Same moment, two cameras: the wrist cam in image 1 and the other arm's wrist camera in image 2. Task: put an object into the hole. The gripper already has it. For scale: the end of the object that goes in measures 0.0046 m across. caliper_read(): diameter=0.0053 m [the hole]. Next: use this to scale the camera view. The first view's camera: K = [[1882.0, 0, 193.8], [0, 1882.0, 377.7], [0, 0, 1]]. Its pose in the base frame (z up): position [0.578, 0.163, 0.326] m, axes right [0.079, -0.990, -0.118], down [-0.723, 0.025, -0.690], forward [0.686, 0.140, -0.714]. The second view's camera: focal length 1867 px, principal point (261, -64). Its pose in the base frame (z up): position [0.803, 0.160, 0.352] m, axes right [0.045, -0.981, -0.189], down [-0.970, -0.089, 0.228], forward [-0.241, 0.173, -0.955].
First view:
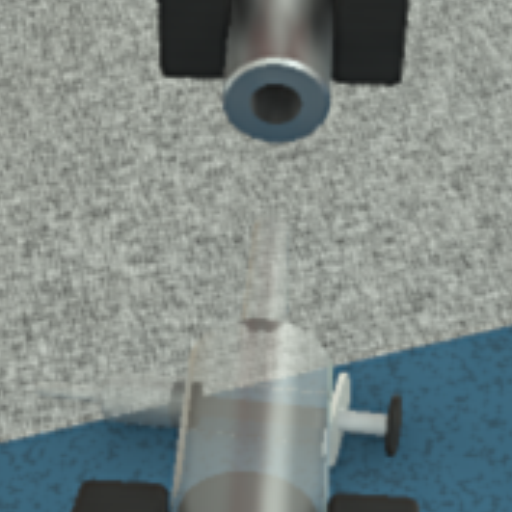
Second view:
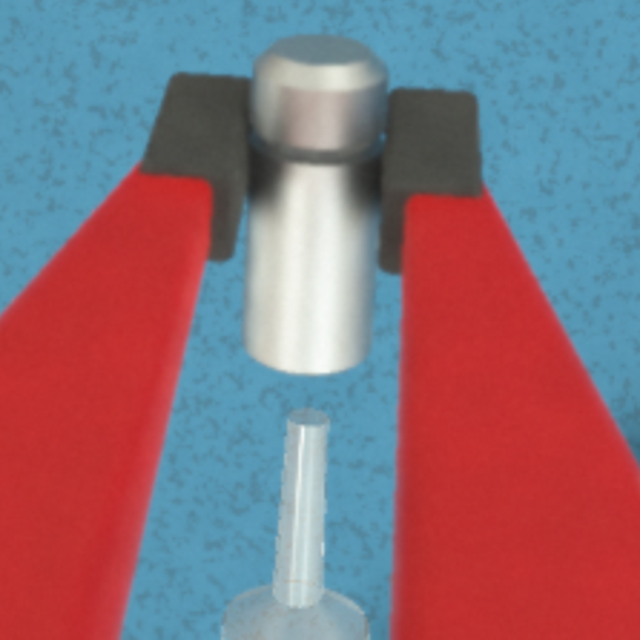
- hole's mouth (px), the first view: (275, 104)
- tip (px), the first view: (271, 228)
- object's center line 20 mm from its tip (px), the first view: (260, 366)
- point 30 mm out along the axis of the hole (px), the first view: (260, 315)
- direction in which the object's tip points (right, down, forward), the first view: [0.08, -0.70, 0.71]
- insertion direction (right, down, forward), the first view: [0.08, -0.74, 0.67]
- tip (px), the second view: (308, 417)
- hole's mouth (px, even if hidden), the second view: (306, 345)
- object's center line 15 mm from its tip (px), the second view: (299, 567)
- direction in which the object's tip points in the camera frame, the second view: [0.05, -0.98, -0.21]
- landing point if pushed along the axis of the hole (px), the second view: (313, 307)
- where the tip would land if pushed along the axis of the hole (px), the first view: (276, 157)
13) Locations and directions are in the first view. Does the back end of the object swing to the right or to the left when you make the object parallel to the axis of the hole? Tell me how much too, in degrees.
0 deg
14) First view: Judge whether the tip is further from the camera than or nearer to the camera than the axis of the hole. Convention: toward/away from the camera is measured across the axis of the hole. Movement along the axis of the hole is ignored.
further
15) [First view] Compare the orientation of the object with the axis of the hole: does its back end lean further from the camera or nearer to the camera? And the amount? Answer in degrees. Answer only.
3 deg nearer
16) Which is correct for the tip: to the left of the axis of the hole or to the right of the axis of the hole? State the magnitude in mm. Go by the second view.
0 mm
